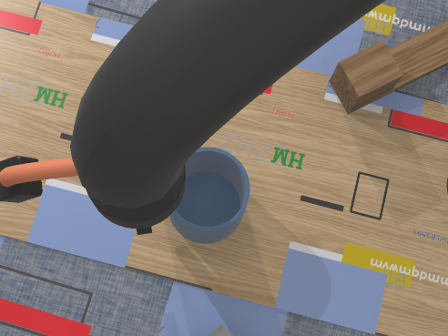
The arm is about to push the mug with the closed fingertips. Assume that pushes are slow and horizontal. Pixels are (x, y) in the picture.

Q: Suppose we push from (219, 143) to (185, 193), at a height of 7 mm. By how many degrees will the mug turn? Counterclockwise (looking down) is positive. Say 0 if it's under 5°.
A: 30
